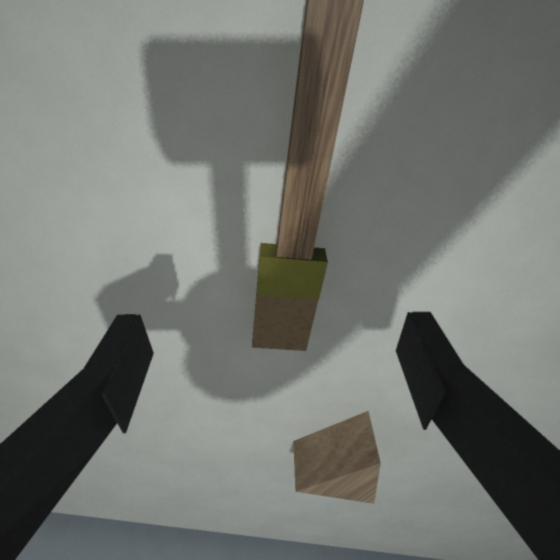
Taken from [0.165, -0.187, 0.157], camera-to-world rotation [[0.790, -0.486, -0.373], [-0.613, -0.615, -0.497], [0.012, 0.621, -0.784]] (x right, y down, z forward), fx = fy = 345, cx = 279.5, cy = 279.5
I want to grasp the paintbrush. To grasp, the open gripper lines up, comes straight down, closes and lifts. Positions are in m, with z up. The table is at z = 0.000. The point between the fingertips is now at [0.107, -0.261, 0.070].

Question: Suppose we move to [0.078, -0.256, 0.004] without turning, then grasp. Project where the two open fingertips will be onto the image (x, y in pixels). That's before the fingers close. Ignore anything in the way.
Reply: [141, 261] and [312, 260]

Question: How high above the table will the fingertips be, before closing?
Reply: 0.004 m

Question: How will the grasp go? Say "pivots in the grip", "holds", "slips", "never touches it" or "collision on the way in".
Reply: collision on the way in

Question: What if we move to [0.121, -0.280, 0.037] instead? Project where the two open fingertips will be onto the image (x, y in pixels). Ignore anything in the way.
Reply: [221, 289] and [426, 287]

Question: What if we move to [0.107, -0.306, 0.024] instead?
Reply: [239, 315] and [413, 314]

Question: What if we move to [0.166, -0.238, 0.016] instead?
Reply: [237, 136] and [473, 135]

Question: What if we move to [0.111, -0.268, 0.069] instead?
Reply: [171, 337] and [418, 334]
